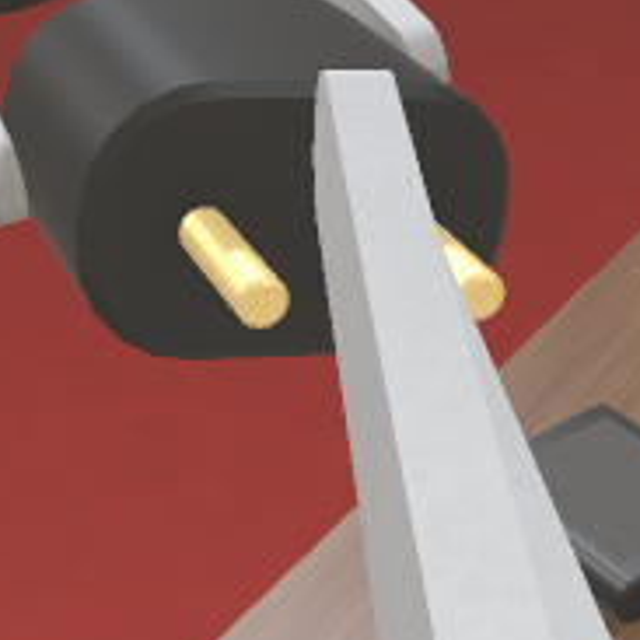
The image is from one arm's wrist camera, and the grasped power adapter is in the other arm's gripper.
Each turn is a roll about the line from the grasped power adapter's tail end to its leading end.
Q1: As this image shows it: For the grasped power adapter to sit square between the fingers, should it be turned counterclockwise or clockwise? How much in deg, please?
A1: 15.5 deg counterclockwise
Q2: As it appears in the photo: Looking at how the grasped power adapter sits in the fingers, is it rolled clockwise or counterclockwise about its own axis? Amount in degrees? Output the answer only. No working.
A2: 15.5 deg clockwise
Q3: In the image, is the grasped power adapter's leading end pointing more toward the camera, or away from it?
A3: toward
